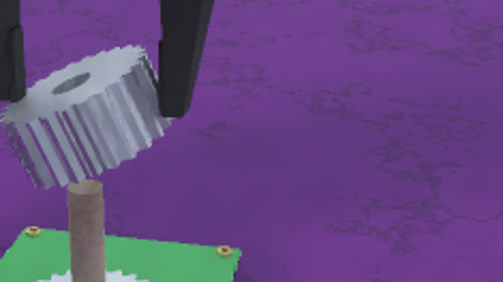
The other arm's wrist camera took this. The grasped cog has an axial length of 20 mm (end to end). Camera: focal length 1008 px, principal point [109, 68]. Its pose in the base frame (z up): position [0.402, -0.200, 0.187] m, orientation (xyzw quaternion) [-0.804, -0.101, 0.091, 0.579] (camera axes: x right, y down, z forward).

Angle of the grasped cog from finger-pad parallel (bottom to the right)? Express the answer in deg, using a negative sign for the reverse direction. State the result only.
22

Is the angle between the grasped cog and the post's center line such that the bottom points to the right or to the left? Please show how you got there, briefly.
Bottom at [101, 145]
20 mm back along its center line: [71, 83]
If it were straight, that would be at [99, 78]
The difference has a component of 27.9 px to the left
At about 3.6 px/mm, that's 27.9 / 3.6 = 7.7 mm
Its upper end leans asin(7.7 / 20) = 23° that way, so its bottom points to the right
Final answer: Right

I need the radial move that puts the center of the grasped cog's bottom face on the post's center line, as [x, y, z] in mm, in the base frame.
[-6.2, 2.4, 0.0]

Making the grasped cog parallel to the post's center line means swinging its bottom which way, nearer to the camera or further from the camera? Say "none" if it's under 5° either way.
none

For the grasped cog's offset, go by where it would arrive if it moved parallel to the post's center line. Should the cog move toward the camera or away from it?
away

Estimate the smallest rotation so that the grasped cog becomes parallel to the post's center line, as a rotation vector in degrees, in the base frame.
[-4, 23, 0]

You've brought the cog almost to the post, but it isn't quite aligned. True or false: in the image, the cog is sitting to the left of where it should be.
False

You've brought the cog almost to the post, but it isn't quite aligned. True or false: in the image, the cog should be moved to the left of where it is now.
True

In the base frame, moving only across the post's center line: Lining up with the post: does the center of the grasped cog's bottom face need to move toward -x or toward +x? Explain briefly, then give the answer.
Move to the right ≈ -5.2 mm, along [0.95, 0.30, 0.00]
Move further from the camera ≈ 4.1 mm, along [-0.30, 0.95, 0.00]
x: -5.2 × 0.95 + 4.1 × -0.3 = -6.2 mm
Final answer: -x
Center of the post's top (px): [84, 186]
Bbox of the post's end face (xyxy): [67, 179, 102, 194]
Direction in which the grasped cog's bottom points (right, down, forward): [0.42, 0.87, 0.25]
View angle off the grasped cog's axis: 72°
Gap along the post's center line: 14.6 mm
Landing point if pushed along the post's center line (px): [103, 191]
